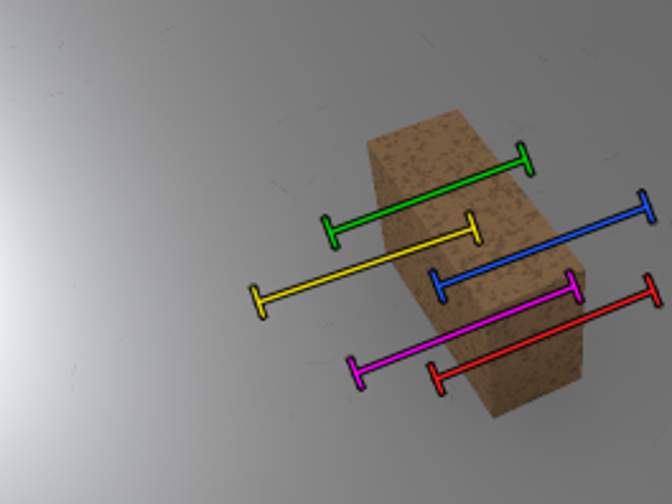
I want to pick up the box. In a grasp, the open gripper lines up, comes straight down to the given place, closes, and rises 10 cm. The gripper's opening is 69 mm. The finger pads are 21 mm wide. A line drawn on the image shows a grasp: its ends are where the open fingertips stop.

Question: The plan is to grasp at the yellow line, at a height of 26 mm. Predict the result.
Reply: A finger hits the box on the way in.
